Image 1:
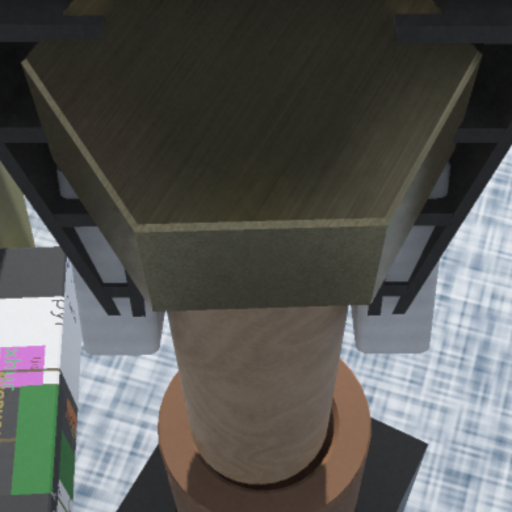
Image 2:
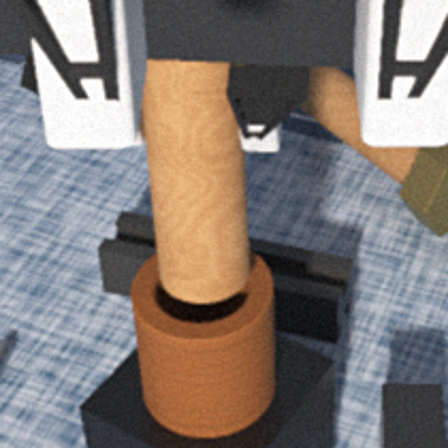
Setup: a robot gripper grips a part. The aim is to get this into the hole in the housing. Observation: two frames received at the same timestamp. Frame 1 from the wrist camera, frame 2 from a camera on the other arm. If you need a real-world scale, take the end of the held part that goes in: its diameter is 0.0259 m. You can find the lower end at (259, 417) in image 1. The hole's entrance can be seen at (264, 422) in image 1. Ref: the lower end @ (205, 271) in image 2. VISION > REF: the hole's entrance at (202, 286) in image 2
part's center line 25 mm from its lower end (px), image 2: (199, 202)

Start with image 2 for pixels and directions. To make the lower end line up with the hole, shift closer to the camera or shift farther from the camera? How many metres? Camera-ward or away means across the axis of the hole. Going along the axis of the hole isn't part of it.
0.001 m closer

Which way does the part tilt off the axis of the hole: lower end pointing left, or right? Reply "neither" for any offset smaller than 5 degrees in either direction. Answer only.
neither
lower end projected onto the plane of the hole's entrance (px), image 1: (259, 427)
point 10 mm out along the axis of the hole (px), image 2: (200, 261)

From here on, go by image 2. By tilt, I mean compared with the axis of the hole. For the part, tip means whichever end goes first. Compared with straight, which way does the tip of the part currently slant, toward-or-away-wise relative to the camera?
Toward the camera

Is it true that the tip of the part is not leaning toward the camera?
No
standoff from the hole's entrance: 0.005 m
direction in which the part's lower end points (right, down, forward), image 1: [-0.04, 0.43, 0.90]
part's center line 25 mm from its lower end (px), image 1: (258, 363)
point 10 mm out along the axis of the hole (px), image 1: (264, 400)
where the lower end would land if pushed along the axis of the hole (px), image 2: (206, 284)
